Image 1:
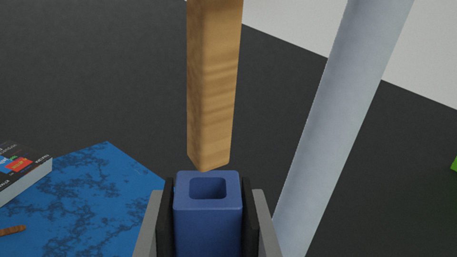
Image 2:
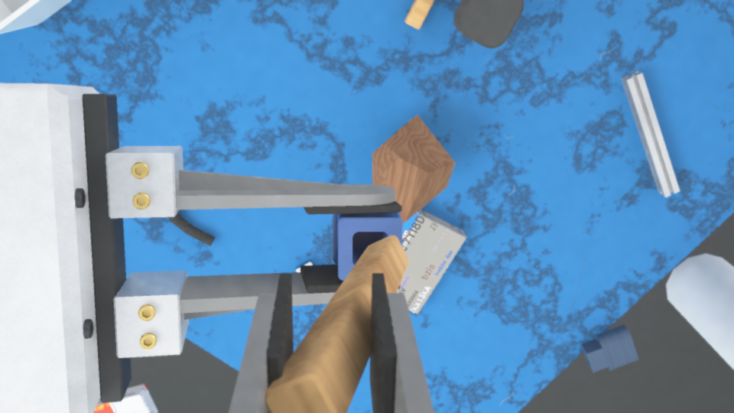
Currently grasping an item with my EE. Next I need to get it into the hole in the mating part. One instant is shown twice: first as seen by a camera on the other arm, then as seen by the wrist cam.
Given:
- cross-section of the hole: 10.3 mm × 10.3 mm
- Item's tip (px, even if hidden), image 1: [207, 158]
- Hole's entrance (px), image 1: [207, 187]
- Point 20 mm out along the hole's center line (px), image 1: [207, 123]
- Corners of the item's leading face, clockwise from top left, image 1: [188, 153], [213, 145], [227, 163], [201, 172]
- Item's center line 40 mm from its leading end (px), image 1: [213, 26]
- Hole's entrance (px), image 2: [370, 249]
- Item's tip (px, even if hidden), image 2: [388, 255]
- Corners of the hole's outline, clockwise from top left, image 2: [352, 231], [388, 231], [388, 266], [352, 267]
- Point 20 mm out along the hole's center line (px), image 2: [375, 267]
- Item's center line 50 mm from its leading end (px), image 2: [352, 320]
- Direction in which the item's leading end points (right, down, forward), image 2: [0.17, -0.19, 0.97]
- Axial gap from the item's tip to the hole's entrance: 6.8 mm
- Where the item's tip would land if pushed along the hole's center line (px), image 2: [385, 249]
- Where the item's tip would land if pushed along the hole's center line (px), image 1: [207, 178]

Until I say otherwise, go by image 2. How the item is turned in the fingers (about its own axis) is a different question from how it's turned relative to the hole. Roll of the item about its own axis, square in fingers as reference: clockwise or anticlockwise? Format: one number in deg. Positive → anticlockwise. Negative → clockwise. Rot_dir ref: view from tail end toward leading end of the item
+28

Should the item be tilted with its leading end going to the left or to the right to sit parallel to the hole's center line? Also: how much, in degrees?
Left, 13 degrees

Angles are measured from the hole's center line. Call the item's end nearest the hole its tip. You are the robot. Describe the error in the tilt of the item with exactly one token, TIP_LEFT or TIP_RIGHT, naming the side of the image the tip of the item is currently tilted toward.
TIP_RIGHT

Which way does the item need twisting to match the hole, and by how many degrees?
Clockwise, 27°

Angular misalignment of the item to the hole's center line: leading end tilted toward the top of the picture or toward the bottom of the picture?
Up

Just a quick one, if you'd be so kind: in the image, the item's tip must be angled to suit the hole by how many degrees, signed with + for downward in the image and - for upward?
+2°

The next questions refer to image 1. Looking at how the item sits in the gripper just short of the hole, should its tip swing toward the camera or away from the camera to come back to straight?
Its tip should swing 13° toward the camera.
